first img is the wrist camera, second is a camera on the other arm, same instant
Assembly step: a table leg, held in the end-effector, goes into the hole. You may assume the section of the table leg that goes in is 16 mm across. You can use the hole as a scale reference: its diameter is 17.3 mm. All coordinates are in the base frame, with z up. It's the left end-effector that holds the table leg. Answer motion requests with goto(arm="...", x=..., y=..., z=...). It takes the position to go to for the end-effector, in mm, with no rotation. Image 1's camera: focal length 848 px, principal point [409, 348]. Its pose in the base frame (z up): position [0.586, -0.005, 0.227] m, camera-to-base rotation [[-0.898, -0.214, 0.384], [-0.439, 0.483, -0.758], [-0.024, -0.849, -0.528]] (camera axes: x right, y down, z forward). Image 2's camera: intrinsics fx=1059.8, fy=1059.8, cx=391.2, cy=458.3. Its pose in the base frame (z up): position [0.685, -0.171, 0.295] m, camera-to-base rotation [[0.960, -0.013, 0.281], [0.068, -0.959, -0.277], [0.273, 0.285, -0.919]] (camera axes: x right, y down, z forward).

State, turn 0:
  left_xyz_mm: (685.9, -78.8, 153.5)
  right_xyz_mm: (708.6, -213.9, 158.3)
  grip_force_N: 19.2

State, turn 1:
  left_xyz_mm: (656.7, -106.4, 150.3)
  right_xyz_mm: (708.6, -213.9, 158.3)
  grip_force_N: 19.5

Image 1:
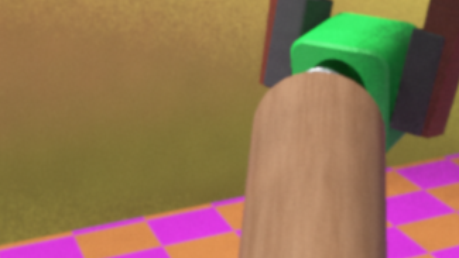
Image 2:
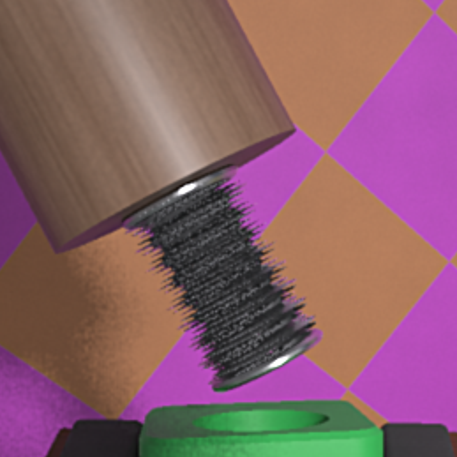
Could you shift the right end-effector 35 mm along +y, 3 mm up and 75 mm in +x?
goto(arm="right", x=783.6, y=-178.9, z=161.3)
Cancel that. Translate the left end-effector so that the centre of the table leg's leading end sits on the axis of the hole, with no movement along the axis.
goto(arm="left", x=655.6, y=-106.6, z=149.1)
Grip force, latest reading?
19.5 N
